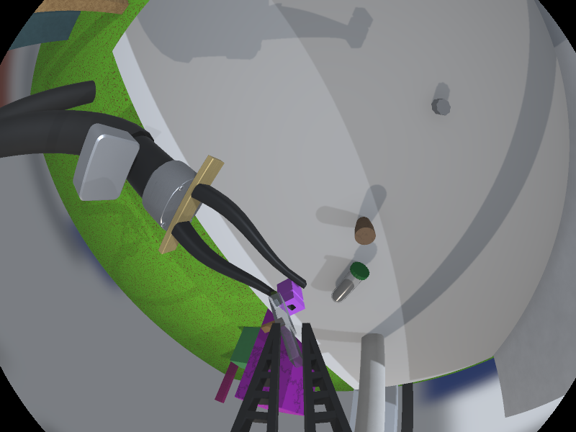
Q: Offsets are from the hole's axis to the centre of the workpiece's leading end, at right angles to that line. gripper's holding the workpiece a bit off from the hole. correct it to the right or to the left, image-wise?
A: to the right

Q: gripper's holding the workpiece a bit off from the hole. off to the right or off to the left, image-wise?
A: to the left

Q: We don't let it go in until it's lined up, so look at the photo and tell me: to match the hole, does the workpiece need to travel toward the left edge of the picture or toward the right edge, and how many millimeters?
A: Toward the right edge, 10.2 mm

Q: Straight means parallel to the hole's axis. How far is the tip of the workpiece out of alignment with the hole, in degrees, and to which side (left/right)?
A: 10 degrees, left

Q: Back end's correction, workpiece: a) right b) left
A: b

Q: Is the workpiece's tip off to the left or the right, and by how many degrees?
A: The left, 10°

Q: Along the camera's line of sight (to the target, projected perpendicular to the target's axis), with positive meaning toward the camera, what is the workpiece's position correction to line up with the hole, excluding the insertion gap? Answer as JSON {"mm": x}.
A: {"mm": -20.1}

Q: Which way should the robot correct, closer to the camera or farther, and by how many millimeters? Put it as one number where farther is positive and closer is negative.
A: +20.1 mm

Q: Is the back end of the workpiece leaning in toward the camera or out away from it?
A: toward
